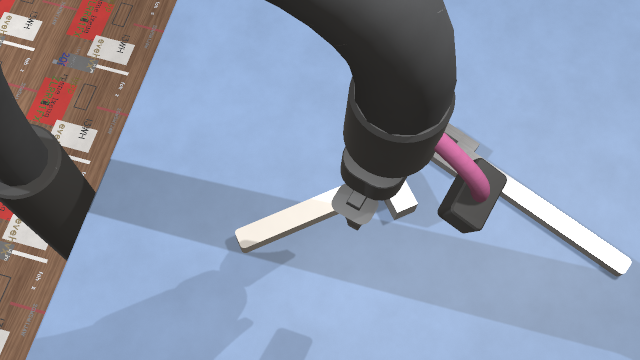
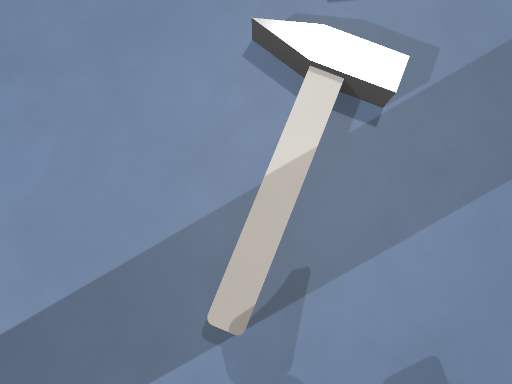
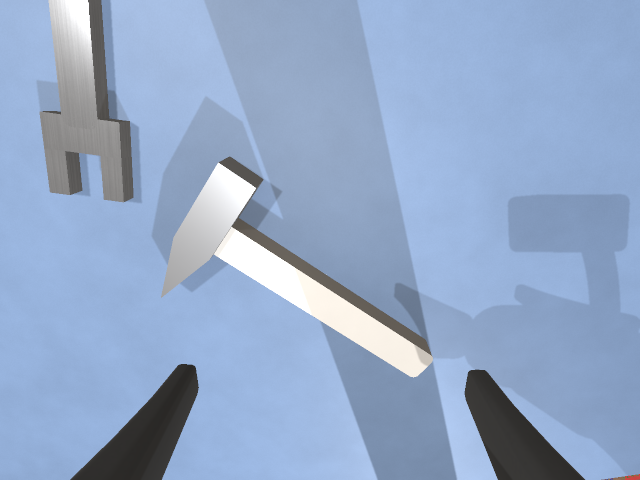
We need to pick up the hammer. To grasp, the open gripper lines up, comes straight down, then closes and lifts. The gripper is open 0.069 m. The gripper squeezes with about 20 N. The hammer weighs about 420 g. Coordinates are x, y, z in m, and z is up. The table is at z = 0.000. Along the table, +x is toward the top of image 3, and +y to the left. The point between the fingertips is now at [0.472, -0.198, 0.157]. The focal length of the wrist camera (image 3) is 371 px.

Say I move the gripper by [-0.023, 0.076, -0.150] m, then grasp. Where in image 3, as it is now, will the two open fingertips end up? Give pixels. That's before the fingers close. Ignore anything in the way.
[165, 245] and [268, 246]

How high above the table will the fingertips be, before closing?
0.007 m

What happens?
A finger hits the hammer on the way in.
